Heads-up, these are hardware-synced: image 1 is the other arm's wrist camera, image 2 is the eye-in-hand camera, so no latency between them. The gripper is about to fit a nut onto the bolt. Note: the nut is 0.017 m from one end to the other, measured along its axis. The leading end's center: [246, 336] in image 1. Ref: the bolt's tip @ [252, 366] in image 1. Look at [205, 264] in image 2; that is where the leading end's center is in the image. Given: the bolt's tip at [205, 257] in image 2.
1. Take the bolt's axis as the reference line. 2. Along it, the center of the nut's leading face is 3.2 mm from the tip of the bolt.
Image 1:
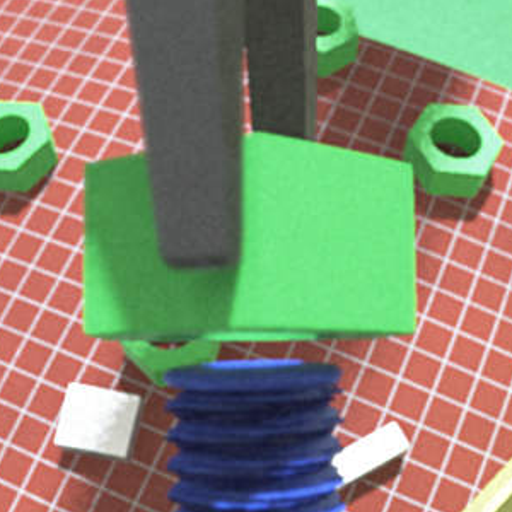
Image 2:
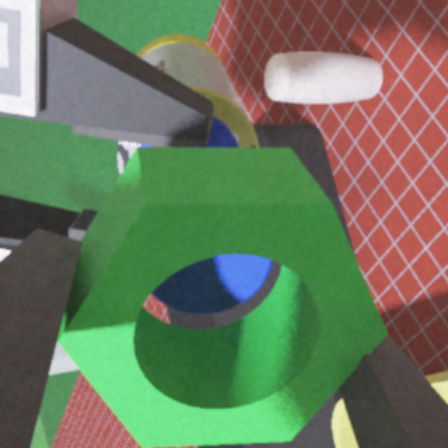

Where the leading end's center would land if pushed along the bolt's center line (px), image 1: [246, 366]
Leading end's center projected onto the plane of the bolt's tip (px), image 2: [203, 253]
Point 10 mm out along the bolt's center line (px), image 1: [250, 273]
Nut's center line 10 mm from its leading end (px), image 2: [217, 304]
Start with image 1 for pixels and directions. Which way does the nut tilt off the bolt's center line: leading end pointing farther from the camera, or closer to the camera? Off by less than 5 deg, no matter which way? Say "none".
none
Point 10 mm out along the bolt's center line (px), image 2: [211, 293]
